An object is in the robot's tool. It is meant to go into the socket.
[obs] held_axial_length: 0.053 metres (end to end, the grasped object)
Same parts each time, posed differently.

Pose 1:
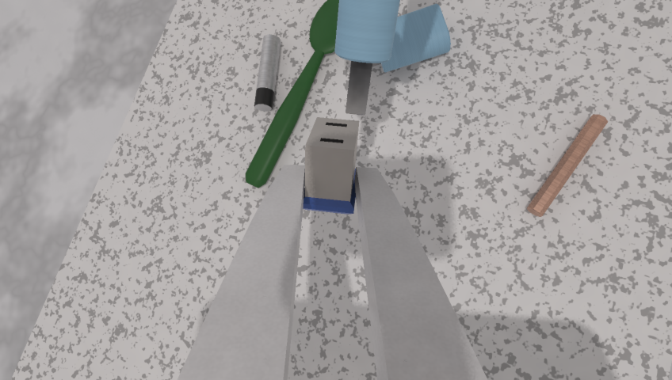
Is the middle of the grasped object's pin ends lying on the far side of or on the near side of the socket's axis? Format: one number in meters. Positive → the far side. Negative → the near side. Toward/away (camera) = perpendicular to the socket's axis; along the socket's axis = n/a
0.0069
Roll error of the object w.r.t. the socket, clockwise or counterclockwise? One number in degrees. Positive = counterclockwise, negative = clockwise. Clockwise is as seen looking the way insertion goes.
3
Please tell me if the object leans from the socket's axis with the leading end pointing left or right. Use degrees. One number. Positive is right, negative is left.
-2
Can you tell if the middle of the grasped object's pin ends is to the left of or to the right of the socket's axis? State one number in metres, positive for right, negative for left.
0.0064
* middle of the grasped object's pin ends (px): (355, 106)
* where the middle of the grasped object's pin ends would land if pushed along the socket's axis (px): (354, 125)
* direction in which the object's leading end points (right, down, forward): [-0.09, 0.84, 0.53]

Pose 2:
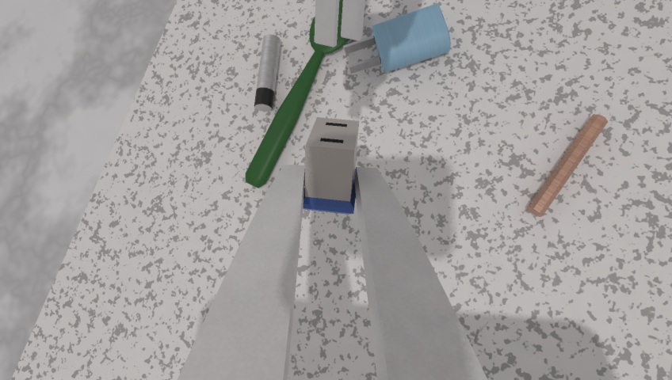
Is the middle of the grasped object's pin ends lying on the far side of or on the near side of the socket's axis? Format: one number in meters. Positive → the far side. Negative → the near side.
-0.0026
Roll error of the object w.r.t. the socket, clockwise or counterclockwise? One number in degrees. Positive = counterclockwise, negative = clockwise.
-28
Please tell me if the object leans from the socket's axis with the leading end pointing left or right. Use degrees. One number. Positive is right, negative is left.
-1
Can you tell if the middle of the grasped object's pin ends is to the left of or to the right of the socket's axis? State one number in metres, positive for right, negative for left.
-0.0001
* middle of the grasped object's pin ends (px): (338, 41)
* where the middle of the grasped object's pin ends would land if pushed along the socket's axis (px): (333, 135)
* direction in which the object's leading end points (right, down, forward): [-0.06, 0.85, 0.53]

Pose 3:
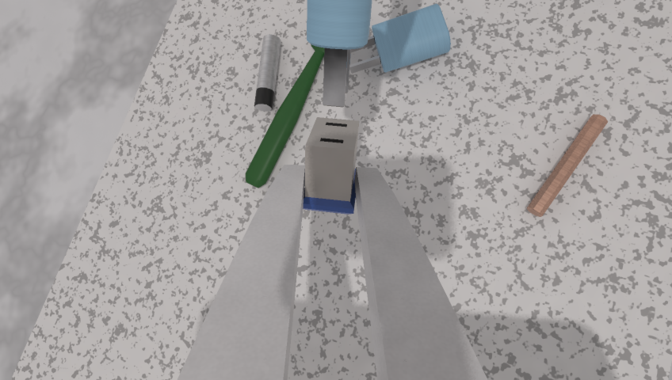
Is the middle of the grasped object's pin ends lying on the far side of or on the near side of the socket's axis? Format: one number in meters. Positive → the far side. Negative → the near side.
0.0000
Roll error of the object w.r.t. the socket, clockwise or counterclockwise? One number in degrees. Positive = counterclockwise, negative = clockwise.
0
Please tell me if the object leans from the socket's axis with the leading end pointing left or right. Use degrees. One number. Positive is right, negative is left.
0
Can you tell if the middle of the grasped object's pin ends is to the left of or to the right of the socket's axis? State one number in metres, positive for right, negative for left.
0.0000
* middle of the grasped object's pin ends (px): (335, 98)
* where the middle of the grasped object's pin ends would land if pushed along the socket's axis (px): (334, 132)
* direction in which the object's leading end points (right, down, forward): [-0.05, 0.84, 0.54]
